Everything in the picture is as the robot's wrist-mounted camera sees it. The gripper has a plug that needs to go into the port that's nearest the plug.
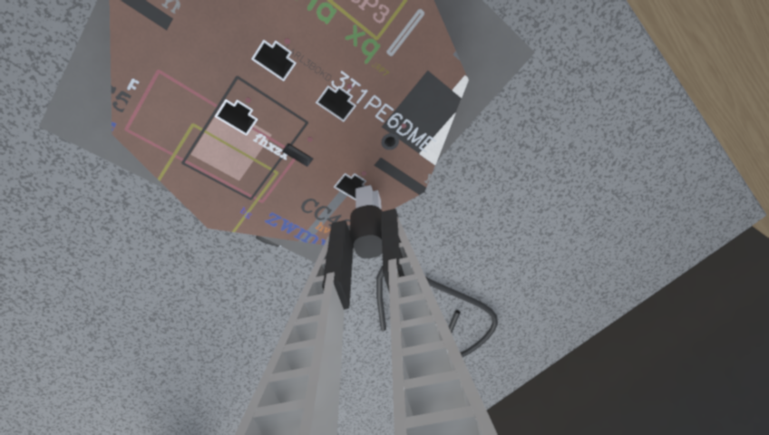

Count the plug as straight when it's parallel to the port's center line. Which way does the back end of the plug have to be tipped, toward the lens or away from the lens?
Toward the lens
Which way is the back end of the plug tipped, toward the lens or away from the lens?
Away from the lens
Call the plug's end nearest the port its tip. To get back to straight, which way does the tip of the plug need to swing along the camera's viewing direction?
Away from the camera
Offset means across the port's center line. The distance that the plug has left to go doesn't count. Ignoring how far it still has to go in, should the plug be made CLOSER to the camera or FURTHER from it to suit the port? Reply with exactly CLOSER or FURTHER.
CLOSER
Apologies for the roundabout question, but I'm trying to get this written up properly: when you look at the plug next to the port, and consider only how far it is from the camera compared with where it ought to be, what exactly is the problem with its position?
It's too far from the camera
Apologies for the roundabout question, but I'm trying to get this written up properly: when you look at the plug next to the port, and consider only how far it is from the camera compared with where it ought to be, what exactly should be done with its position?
Move it closer to the camera
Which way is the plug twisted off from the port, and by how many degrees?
Clockwise, 37°
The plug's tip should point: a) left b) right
a
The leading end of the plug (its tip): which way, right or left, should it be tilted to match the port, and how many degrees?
Left, 6°
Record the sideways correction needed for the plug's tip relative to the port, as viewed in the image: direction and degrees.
Left, 6°
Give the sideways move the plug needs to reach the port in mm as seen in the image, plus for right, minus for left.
-5.6 mm
